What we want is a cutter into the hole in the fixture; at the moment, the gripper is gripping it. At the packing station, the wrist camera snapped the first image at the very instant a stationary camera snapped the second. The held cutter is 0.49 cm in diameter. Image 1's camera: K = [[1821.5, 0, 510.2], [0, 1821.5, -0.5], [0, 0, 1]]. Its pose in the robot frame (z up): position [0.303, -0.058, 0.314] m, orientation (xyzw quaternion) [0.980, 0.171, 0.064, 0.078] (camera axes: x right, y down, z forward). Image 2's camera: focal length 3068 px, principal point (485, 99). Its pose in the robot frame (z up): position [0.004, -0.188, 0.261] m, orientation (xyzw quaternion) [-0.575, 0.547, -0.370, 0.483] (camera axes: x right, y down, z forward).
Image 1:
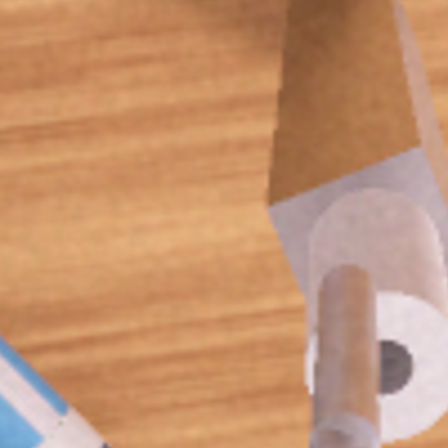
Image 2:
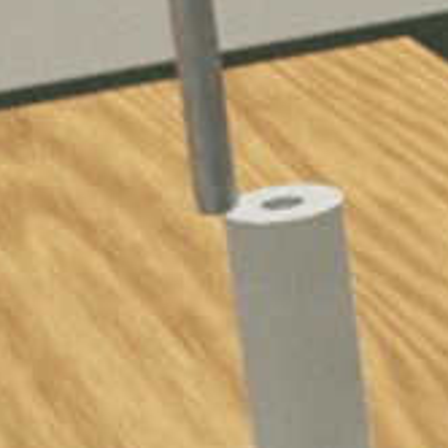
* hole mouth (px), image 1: (384, 367)
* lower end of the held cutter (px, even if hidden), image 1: (347, 289)
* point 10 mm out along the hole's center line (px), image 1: (388, 412)
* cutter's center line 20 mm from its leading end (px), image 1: (346, 377)
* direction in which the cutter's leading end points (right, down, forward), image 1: [-0.08, -0.17, 0.98]
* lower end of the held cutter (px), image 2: (218, 210)
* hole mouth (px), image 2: (282, 203)
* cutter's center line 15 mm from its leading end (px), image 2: (201, 81)
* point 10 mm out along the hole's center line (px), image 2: (271, 117)
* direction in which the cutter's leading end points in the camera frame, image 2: [0.10, 0.96, 0.28]
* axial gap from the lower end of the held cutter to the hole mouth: 1 mm
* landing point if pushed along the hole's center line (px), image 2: (219, 221)
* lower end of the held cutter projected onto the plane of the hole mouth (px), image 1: (347, 285)

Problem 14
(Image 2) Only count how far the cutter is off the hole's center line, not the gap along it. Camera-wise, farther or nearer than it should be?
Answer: Nearer

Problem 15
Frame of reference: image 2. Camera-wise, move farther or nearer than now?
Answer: Farther

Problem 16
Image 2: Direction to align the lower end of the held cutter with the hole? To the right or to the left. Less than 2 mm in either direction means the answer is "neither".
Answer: right

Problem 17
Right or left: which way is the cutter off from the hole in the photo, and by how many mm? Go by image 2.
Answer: Left, 7 mm

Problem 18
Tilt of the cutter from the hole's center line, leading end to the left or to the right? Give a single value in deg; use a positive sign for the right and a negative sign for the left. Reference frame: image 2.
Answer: 0.0

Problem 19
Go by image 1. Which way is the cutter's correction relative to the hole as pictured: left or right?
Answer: Right
